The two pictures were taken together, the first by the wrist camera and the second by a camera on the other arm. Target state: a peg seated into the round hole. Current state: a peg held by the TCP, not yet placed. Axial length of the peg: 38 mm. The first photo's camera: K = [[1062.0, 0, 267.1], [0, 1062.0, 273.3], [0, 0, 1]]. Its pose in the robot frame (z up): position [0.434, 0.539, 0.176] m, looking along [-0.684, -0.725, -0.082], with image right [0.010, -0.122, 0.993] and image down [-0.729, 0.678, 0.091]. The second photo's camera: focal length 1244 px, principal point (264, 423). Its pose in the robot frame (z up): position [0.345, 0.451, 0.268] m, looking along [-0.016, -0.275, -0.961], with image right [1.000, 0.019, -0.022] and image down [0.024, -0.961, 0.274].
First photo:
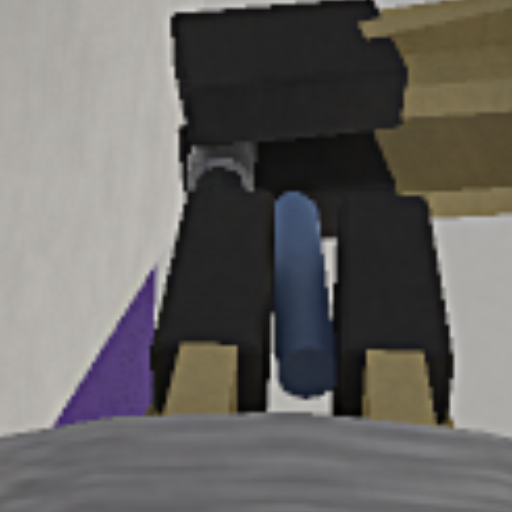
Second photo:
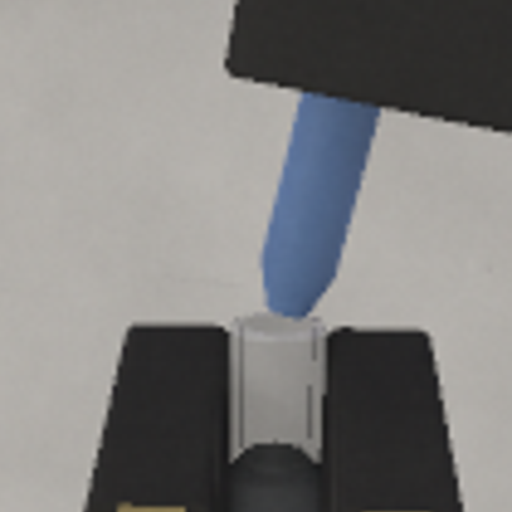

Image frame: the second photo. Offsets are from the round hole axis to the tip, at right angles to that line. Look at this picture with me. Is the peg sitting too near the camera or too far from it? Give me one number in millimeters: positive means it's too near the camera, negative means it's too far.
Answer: +10 mm
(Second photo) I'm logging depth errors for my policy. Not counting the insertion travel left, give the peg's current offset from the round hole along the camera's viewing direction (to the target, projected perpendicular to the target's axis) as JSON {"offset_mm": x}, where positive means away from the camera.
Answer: {"offset_mm": -10}
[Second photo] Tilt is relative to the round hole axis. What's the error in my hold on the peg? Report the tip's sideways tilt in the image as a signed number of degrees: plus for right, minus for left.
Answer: -12.5°
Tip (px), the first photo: (292, 203)
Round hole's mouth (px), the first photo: (219, 185)
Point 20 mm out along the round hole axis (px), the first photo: (206, 288)
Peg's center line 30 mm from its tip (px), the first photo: (303, 330)
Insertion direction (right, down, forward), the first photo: [0.04, -0.68, 0.73]
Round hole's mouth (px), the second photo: (278, 323)
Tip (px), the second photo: (287, 310)
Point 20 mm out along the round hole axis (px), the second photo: (283, 97)
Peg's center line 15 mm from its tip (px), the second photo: (333, 131)
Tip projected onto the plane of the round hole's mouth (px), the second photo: (286, 356)
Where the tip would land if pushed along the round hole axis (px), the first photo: (293, 184)
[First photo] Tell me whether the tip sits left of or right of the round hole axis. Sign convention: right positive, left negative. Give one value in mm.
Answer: 10
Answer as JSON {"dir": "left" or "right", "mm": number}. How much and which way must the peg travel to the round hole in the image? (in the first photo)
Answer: {"dir": "left", "mm": 10}
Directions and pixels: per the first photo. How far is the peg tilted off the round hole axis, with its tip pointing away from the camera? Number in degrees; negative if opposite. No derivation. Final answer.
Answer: 12.7
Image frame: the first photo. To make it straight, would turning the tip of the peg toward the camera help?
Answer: Yes
